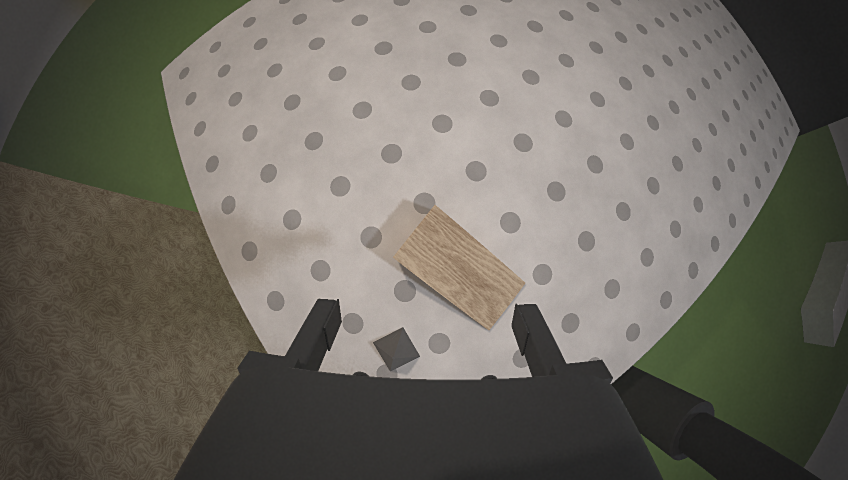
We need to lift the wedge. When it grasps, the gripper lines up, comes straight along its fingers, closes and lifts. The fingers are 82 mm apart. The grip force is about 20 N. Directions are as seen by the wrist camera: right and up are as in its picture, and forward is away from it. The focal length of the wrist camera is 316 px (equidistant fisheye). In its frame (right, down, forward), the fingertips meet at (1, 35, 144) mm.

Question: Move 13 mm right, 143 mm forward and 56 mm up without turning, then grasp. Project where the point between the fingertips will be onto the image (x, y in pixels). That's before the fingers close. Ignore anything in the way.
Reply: (439, 215)

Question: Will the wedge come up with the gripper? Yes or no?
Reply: No

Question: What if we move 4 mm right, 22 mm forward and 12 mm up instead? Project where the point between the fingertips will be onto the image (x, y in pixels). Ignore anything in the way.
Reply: (433, 283)

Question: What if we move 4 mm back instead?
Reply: (426, 316)

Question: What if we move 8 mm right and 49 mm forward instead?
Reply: (438, 296)

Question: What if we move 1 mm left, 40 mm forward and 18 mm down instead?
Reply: (423, 328)

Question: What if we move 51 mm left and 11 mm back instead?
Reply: (313, 317)

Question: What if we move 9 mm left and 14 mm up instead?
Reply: (407, 284)

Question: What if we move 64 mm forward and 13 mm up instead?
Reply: (425, 273)

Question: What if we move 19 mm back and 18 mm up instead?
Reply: (427, 281)
